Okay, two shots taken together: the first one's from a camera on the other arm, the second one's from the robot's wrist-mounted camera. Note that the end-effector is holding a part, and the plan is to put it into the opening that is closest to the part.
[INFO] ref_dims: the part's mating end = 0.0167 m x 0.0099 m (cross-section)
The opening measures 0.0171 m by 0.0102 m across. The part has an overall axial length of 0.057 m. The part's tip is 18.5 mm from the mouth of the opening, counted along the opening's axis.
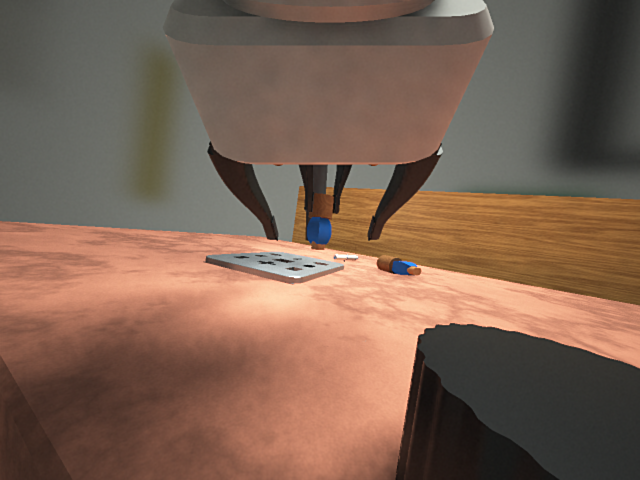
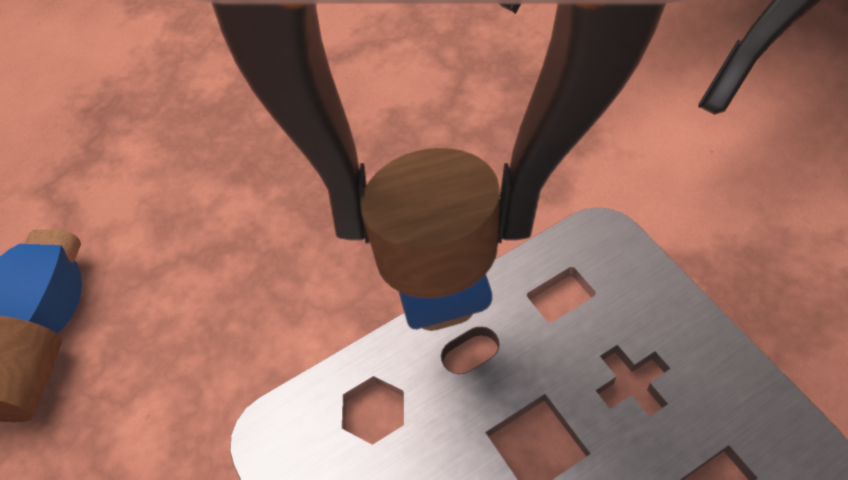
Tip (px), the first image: [317, 249]
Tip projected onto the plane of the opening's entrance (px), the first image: [315, 266]
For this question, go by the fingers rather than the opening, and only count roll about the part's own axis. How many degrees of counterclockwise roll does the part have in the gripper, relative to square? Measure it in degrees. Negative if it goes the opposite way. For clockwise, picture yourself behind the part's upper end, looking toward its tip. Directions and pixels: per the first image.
+15
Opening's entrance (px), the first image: [309, 266]
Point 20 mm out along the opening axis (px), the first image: [311, 247]
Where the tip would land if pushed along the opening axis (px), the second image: [448, 341]
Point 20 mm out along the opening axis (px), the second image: [467, 317]
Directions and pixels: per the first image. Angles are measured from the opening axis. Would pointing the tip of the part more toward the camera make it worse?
Yes
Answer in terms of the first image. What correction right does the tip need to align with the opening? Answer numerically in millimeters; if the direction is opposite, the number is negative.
-6.7
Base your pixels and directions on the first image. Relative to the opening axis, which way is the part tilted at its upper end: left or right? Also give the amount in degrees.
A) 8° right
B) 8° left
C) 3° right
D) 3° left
D
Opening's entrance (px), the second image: [470, 349]
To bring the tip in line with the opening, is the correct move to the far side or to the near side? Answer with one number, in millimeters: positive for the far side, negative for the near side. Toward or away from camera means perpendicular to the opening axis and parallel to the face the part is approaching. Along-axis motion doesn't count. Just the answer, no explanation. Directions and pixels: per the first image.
-0.9
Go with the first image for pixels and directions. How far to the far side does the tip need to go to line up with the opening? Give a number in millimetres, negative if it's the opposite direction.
-0.9
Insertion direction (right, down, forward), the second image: [0.09, 0.54, 0.83]
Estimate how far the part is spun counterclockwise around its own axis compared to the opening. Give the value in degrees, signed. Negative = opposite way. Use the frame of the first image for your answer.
-17
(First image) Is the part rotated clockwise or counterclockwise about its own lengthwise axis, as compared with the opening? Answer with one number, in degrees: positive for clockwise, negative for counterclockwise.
+17
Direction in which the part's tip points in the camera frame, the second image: [0.07, 0.48, 0.87]
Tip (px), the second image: [444, 311]
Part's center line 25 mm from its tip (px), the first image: [319, 226]
